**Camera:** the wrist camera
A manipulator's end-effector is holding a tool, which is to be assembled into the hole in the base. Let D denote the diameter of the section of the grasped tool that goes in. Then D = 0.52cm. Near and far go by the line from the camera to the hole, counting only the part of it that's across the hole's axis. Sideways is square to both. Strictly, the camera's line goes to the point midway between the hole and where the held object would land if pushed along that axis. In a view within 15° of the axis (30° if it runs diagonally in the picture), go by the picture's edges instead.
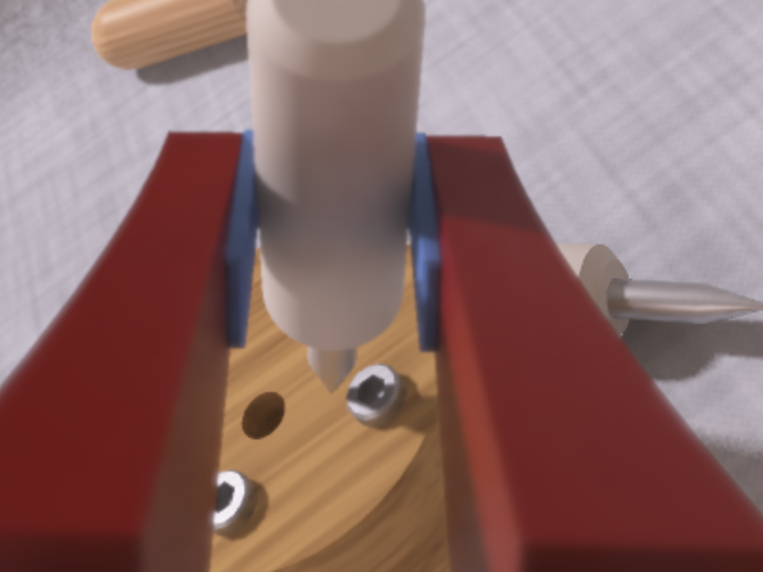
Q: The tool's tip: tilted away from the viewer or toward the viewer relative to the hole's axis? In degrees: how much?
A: Away, 26°
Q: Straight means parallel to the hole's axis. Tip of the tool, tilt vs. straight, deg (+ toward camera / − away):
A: -26°
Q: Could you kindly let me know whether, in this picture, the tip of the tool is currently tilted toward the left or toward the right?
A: The tip is tilted toward the left.
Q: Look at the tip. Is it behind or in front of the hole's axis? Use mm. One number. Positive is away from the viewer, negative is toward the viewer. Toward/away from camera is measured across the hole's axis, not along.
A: -7.4
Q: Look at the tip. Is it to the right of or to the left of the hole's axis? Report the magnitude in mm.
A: Right, 7.1 mm
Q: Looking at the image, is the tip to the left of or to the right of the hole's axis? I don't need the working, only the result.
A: Right
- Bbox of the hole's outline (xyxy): [241, 391, 285, 439]
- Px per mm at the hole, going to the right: 9.2
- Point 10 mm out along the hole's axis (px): (215, 368)
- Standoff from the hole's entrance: 2.2 mm
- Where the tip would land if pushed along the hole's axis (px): (341, 400)
